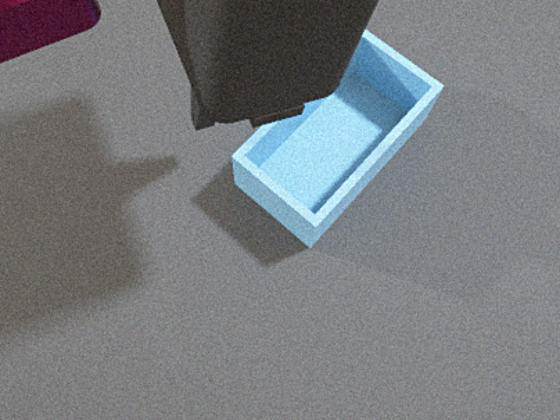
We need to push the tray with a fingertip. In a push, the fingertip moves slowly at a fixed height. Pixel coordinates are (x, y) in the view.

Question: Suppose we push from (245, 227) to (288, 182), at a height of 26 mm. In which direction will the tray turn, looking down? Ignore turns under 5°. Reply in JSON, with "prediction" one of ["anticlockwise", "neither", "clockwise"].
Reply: {"prediction": "neither"}
